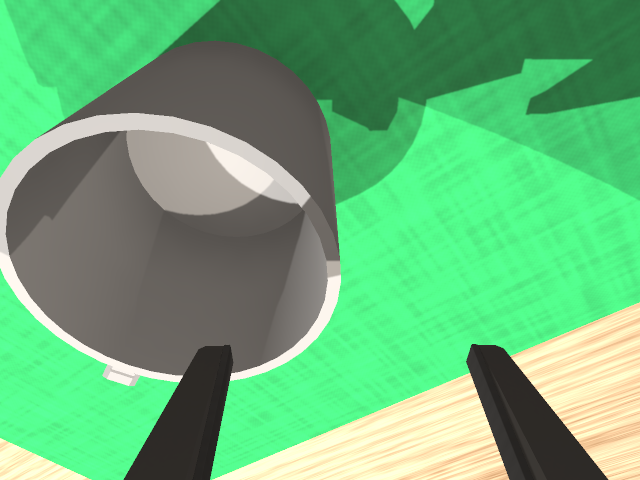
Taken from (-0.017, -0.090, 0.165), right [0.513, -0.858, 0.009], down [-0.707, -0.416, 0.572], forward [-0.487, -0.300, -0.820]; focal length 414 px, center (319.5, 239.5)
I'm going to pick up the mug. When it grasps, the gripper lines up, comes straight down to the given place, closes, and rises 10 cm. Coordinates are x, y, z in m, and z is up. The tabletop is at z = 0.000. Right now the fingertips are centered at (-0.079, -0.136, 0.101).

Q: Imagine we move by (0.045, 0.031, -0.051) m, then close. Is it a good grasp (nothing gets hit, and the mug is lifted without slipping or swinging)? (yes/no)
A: no

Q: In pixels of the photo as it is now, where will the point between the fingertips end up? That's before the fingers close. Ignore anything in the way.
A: (333, 56)
